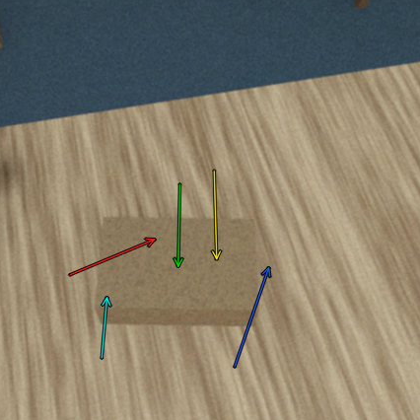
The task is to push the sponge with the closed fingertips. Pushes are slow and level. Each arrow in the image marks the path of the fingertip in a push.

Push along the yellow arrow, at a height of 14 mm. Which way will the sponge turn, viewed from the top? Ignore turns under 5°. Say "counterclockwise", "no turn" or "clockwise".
clockwise

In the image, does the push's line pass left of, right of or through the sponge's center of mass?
Right of it

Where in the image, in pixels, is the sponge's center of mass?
[178, 271]

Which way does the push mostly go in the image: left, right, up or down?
down

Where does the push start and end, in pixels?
From [214, 170] to [216, 259]
